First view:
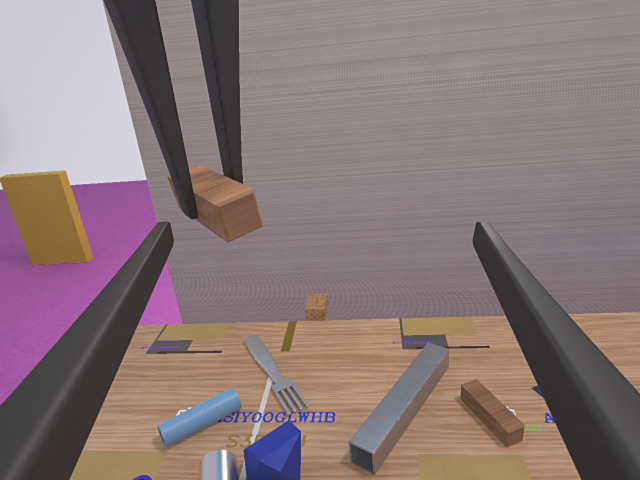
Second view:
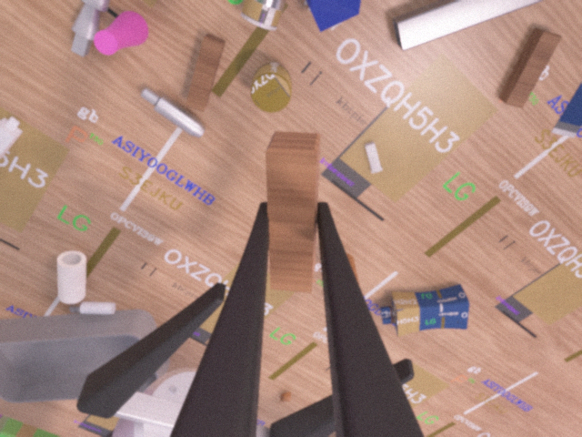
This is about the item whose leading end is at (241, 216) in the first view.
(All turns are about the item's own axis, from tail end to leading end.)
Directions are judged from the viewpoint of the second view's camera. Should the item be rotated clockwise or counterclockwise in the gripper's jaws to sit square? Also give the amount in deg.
counterclockwise, 8°
